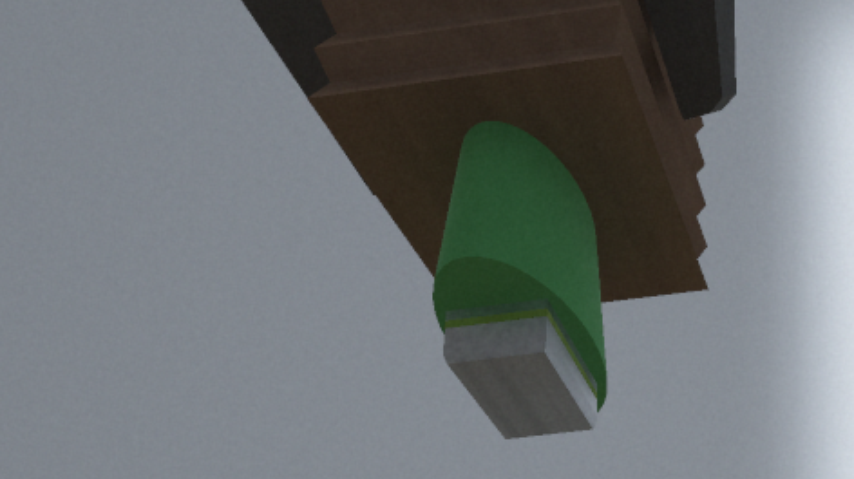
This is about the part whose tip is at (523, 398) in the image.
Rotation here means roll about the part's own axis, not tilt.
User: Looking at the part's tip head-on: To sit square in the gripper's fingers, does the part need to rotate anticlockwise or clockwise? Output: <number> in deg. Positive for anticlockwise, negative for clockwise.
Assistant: 11

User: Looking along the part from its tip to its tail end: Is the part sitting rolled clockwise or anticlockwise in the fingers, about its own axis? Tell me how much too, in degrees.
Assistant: clockwise, 11°

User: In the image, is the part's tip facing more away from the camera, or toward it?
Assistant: toward

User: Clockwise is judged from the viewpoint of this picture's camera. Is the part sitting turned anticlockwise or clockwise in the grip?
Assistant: clockwise
